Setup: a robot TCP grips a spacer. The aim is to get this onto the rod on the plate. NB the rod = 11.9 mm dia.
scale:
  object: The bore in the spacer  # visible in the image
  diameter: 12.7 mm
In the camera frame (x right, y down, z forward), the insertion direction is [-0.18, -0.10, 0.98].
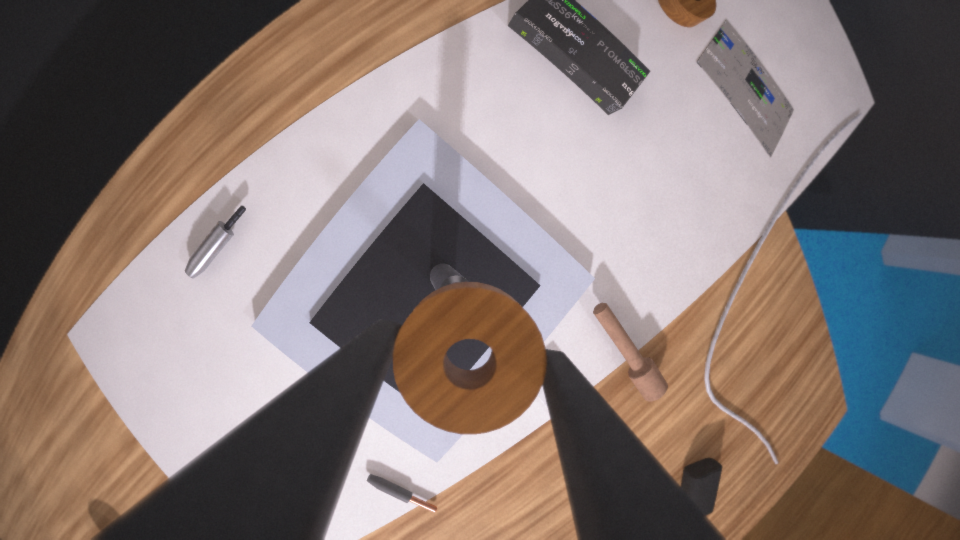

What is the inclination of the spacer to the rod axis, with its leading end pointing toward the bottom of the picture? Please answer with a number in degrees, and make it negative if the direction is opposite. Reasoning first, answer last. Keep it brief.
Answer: Leading end at (468, 348)
10 mm back along its center line: (469, 357)
If it were straight, that would be at (475, 359)
The difference has a component of 2.1 px toward the top of the picture
At about 3.74 px/mm, that's 2.1 / 3.74 = 0.6 mm
Its back end leans asin(0.6 / 10) = 3° that way, so its leading end points toward the bottom of the picture
Answer: +3
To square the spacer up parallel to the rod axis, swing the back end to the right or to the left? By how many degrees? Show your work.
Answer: Leading end at (468, 348)
10 mm back along its center line: (469, 357)
If it were straight, that would be at (475, 359)
The difference has a component of 5.6 px to the left
At about 3.92 px/mm, that's 5.6 / 3.92 = 1.4 mm
Its back end leans asin(1.4 / 10) = 8° that way, so its leading end points to the right
Answer: Right, 8 deg
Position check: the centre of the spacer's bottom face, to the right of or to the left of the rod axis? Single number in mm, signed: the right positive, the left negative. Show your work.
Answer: Leading end at (468, 348), rod at (456, 293)
Gap along the axis ≈ 32.9 mm
Pushed straight on, it lands at (453, 321)
Its miss has a component of 3.2 px to the left
Scale that way ≈ 2.85 px/mm
Offset = 3.2 / 2.85 = 1.1 mm
Answer: -1.1
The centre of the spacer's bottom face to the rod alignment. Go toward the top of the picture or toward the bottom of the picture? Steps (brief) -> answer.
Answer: Leading end at (468, 348), rod at (456, 293)
Gap along the axis ≈ 32.9 mm
Pushed straight on, it lands at (453, 321)
Its miss has a component of 27.8 px toward the bottom of the picture
Scale that way ≈ 2.81 px/mm
Offset = 27.8 / 2.81 = 9.9 mm
Answer: Up
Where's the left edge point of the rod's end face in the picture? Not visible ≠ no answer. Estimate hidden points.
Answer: (445, 293)
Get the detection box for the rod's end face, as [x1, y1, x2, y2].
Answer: [445, 282, 467, 304]
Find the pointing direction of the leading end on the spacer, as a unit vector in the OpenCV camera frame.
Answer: [-0.04, -0.04, 1.00]
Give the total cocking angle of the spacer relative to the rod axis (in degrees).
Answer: 9 deg
